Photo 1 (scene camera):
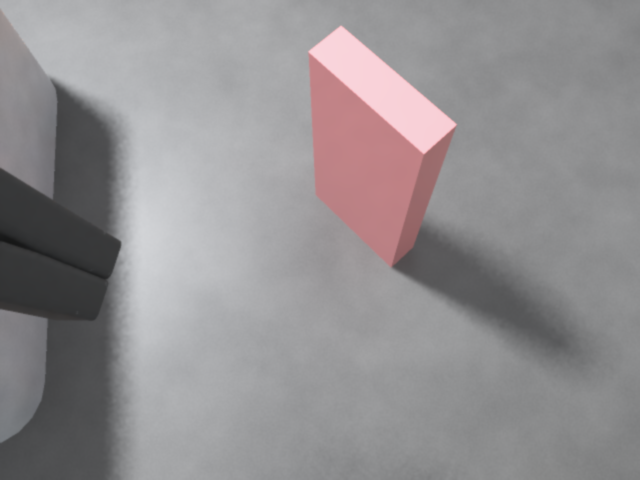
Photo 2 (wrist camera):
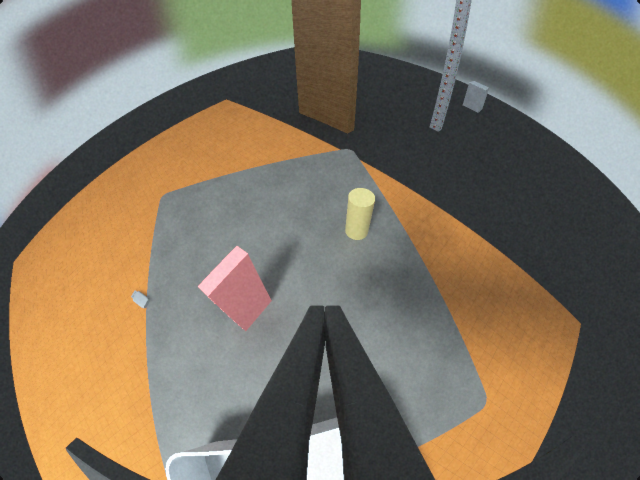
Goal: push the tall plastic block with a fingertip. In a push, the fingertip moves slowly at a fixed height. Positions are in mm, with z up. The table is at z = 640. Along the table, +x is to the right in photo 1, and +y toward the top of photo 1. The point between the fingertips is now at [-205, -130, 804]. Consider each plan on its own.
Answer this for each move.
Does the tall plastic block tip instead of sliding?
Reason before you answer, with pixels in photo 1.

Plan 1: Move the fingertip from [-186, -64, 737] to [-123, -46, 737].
Center of mass: [370, 167]
Path: [222, 162] to [392, 119]
The push is 97 mm up, and the edge of the base is 9 mm past the center of mass.
Tipping takes table friction over about 0.1, and most tables have more.
Answer: Yes.

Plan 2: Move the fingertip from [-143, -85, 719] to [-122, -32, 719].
Center of mass: [370, 167]
Path: [339, 233] to [389, 111]
The push is 79 mm up, and the edge of the base is 9 mm past the center of mass.
Tipping takes table friction over about 0.1, and most tables have more.
Answer: Yes.
